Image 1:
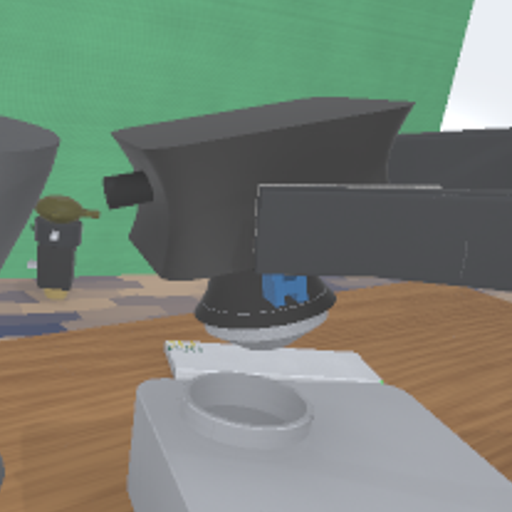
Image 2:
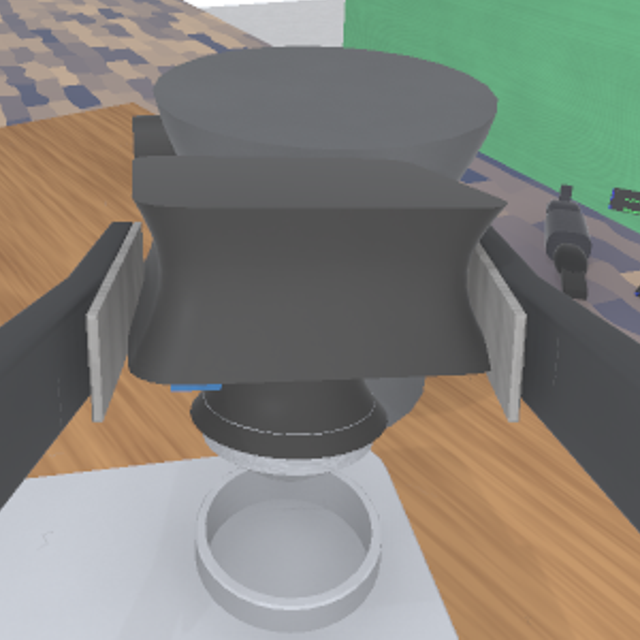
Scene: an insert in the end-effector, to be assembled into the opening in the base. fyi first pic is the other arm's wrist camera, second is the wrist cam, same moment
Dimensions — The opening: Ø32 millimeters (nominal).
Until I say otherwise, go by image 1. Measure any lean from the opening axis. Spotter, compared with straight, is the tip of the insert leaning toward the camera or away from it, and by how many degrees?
Away from the camera, 2.4°

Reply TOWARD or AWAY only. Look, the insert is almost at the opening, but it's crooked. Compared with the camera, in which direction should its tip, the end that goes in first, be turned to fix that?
TOWARD

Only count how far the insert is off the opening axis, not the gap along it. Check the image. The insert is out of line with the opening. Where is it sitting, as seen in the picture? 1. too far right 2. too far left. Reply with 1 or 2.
1

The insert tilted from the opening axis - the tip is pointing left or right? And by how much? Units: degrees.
14.8° right

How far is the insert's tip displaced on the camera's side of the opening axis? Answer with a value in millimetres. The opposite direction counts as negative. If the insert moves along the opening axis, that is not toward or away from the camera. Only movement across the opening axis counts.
0.4
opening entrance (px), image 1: (247, 398)
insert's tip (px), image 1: (267, 340)
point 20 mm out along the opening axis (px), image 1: (260, 326)
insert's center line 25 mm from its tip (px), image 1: (258, 242)
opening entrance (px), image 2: (288, 523)
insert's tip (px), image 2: (286, 462)
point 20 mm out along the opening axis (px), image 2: (291, 439)
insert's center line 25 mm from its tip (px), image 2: (292, 328)
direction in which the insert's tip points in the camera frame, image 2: [-0.04, 1.00, 0.07]
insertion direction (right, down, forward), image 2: [-0.03, 0.94, 0.33]
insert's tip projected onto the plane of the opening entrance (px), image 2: (284, 533)
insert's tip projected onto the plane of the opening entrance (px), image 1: (256, 400)

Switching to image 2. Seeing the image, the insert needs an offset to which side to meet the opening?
The right
